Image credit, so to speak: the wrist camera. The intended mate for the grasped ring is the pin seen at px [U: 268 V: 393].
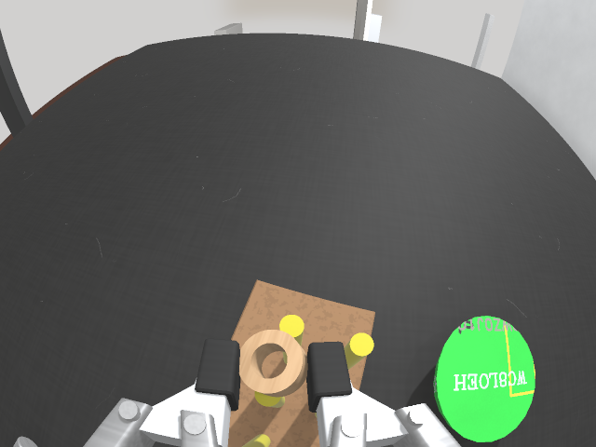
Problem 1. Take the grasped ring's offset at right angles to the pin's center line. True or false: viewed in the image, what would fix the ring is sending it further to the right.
False

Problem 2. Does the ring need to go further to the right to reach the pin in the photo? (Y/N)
N

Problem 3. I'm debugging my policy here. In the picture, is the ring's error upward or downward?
Upward

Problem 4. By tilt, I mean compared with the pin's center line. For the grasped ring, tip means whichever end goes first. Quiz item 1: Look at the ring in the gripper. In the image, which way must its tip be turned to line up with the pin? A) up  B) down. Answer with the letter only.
A

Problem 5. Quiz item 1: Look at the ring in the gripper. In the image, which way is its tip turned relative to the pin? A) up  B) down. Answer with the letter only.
B

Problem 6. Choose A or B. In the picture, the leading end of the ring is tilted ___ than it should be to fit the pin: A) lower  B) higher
A

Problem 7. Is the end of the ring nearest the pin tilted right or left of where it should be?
right

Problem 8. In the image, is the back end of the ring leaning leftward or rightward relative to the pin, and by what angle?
Leftward, 15°

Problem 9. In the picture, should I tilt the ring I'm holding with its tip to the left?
Yes
